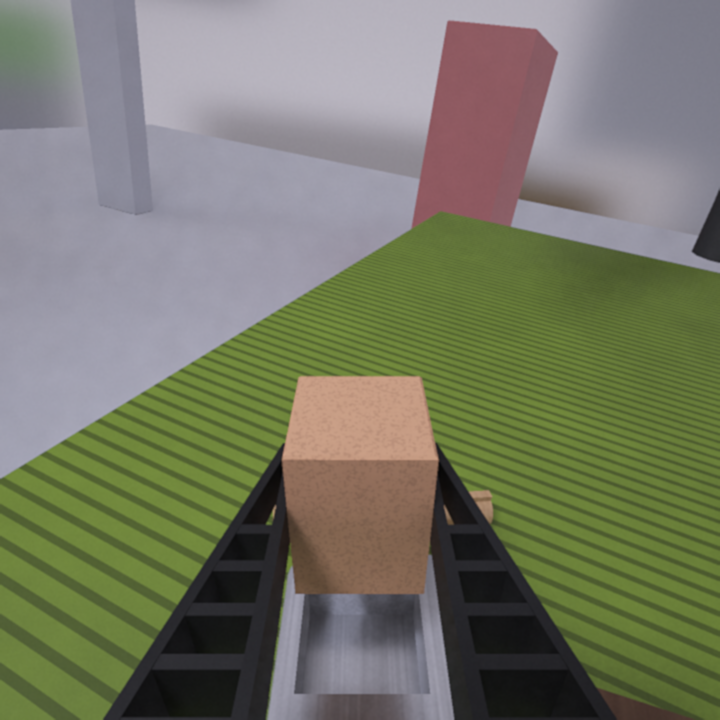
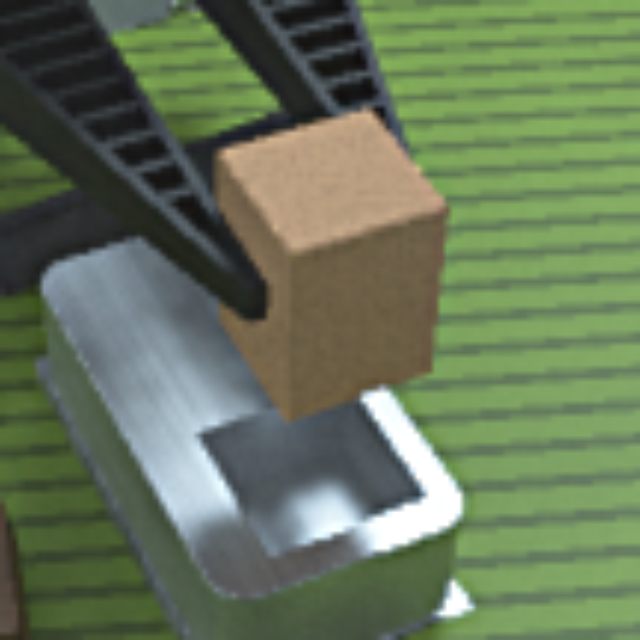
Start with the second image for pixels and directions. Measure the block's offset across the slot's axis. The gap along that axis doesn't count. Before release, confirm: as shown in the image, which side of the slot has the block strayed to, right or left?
Right
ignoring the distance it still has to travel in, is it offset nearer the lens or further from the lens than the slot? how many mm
nearer the lens, 0.7 mm
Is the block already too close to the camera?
Yes
